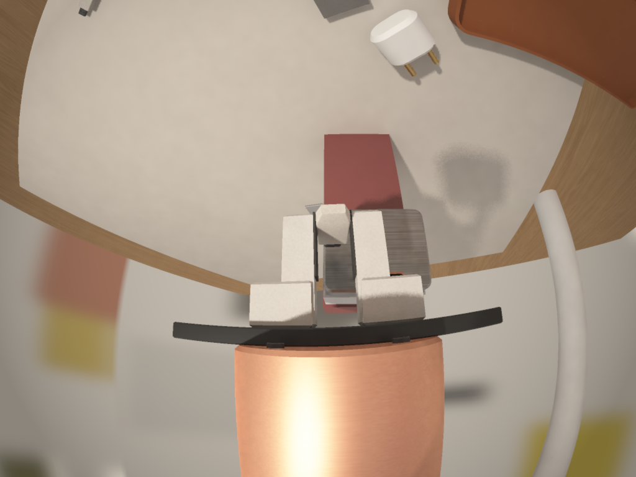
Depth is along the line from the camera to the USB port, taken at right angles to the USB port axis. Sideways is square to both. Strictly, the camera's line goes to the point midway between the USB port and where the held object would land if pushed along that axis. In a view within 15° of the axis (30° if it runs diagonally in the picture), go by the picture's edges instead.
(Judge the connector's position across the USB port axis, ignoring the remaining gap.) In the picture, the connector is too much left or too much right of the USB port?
Too much left
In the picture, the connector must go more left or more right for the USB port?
More right
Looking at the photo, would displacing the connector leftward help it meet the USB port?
No
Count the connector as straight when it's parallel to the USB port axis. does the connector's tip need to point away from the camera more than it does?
yes
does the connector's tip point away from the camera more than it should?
no
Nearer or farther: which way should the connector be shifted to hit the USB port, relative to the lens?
Nearer
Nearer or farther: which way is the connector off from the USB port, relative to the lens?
Farther
